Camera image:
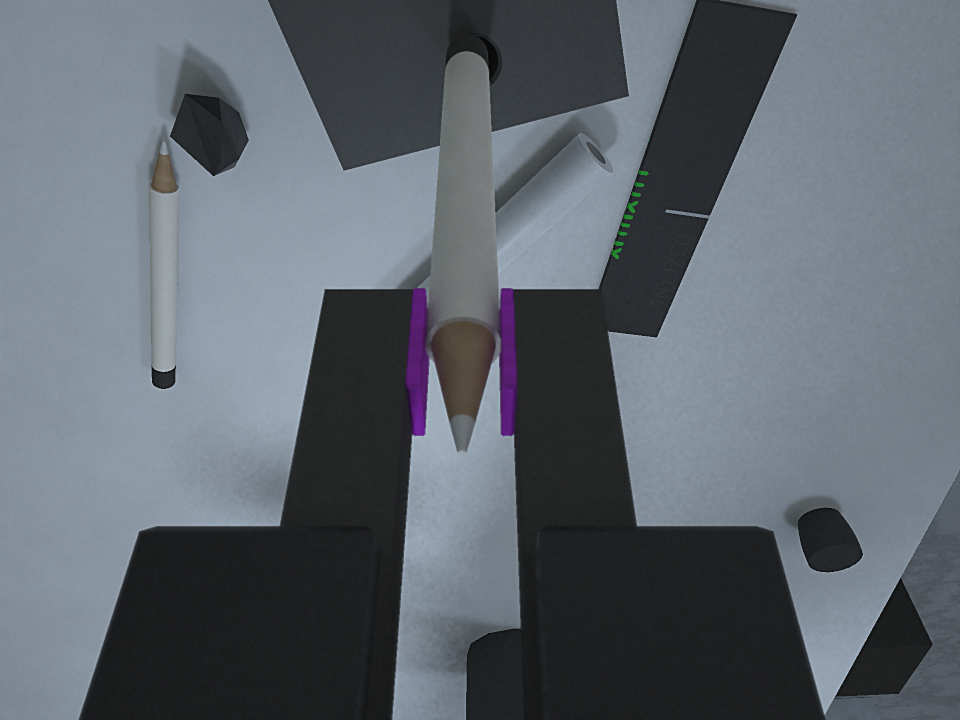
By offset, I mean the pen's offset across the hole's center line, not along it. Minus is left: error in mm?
-2 mm
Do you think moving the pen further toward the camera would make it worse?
Yes
